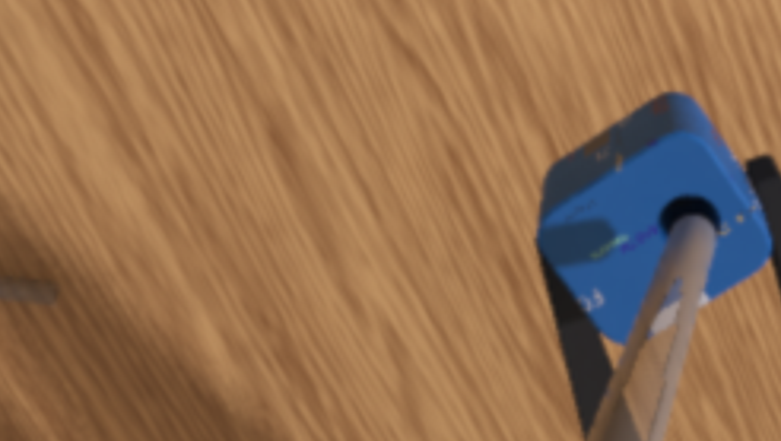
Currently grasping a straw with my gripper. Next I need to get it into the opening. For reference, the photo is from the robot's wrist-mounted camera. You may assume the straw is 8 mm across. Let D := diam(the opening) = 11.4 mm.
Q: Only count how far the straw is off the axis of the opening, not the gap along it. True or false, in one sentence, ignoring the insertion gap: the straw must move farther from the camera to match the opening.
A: True, it must move farther from the camera.
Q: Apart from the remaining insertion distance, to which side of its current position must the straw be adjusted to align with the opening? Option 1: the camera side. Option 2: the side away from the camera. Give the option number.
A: 2
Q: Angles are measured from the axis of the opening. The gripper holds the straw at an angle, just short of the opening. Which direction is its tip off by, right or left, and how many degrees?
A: Right, 6 degrees
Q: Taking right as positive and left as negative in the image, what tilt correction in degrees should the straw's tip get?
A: -6°
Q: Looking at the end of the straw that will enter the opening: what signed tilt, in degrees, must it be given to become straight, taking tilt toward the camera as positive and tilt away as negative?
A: 7°
